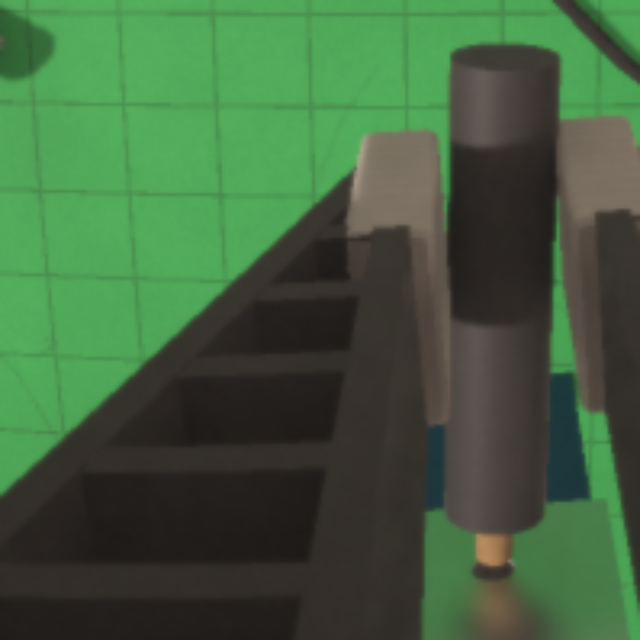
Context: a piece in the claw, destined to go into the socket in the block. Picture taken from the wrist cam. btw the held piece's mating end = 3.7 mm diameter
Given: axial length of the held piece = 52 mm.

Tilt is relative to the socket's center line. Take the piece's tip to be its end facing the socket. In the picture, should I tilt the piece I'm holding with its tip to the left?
No
